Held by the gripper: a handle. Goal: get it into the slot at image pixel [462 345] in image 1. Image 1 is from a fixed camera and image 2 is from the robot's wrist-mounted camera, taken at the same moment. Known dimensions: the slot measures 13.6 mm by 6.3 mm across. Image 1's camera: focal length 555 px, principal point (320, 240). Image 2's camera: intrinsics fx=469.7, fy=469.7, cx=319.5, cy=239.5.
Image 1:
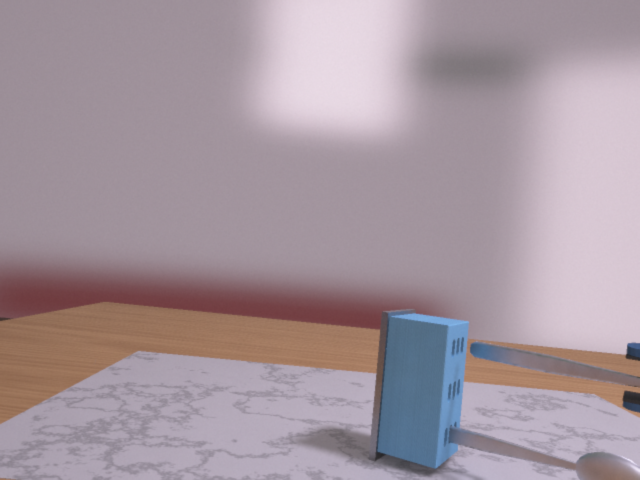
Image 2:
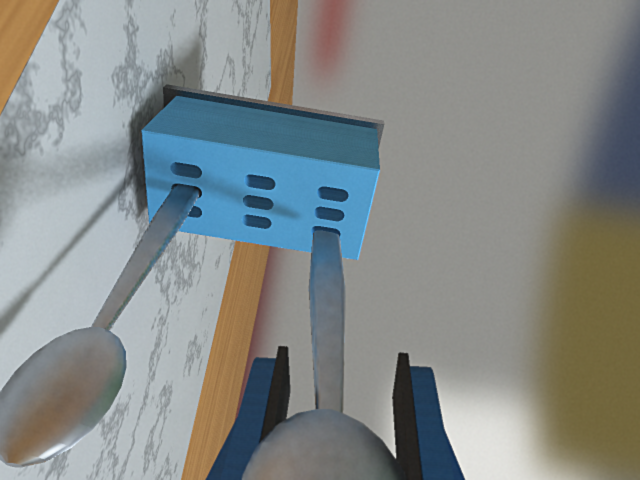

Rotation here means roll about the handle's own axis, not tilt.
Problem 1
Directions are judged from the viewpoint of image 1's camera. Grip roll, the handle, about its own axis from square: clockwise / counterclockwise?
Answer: Clockwise
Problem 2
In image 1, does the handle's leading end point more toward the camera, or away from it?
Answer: Away
